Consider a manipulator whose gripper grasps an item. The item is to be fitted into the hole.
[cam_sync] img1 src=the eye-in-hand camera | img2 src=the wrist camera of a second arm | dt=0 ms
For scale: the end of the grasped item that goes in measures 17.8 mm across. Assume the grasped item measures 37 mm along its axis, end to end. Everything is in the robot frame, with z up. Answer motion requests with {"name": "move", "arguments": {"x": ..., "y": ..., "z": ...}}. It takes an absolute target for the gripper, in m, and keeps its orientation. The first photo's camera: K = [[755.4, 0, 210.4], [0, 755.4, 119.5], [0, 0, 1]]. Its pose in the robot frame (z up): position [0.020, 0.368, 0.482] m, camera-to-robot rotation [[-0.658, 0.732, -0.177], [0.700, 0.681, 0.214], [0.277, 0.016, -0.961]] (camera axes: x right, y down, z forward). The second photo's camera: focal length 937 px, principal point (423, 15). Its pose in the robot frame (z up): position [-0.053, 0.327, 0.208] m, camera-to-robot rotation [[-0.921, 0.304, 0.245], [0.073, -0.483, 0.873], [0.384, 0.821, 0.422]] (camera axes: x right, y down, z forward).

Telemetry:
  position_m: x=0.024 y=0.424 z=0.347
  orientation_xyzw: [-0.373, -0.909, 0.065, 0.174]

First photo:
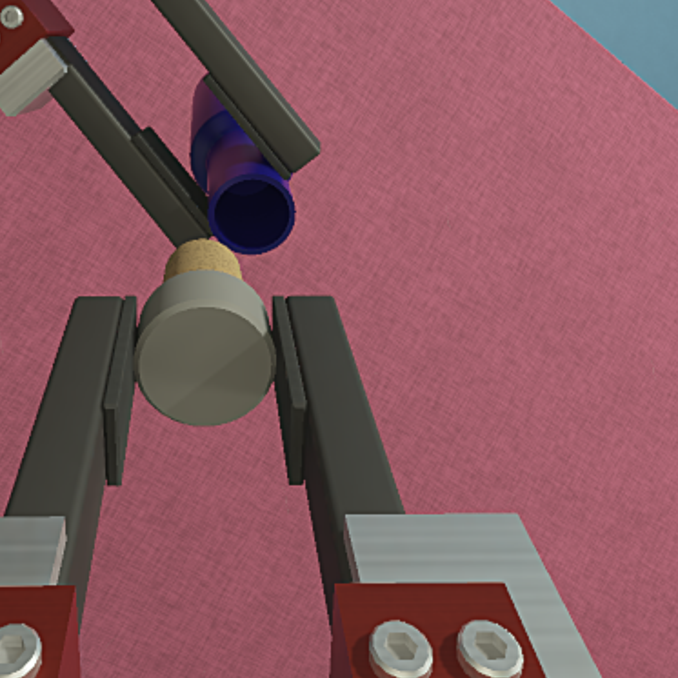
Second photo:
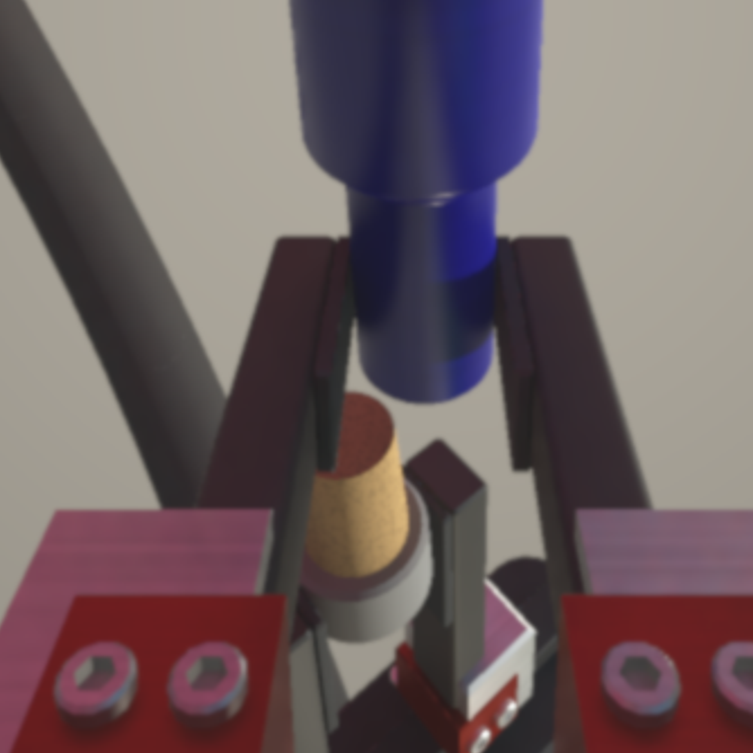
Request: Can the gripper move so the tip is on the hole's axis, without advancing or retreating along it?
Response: {"name": "move", "arguments": {"x": 0.012, "y": 0.427, "z": 0.352}}
